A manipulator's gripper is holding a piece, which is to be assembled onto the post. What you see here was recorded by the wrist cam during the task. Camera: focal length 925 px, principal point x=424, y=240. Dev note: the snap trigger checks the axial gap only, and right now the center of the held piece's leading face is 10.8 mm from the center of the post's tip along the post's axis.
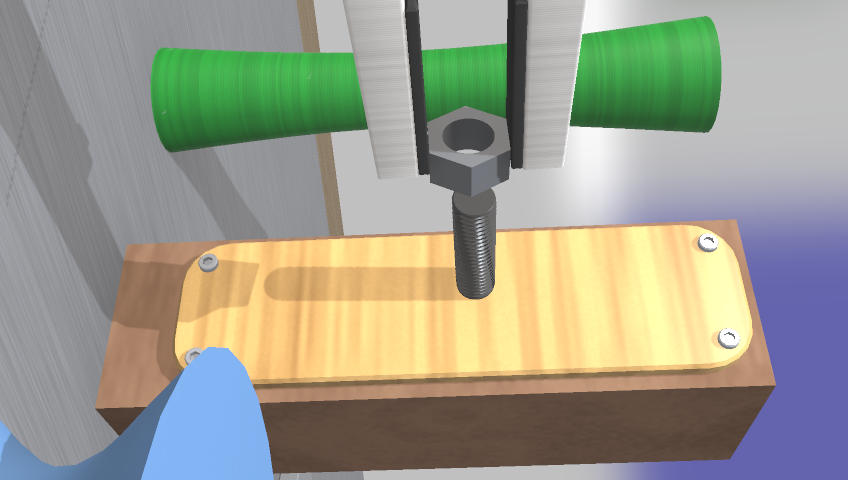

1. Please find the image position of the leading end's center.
x=468, y=166
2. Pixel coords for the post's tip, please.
x=474, y=198
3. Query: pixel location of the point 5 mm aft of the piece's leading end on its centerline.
x=468, y=144
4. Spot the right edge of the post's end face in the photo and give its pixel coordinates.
x=495, y=197
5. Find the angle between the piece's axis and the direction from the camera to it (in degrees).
47°
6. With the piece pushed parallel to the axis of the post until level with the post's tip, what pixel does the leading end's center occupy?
x=468, y=204
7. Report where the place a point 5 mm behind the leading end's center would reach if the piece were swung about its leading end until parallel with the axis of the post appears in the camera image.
x=467, y=147
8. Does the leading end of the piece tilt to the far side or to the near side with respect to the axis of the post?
near side
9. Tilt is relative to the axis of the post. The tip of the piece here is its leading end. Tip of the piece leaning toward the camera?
Yes
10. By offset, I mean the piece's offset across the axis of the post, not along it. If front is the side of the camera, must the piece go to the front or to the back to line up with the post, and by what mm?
To the back, 1.3 mm.
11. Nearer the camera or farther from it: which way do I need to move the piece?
Farther from it.
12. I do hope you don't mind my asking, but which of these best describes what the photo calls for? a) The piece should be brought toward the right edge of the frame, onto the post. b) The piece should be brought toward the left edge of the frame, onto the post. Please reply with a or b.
a
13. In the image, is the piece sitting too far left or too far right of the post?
Left
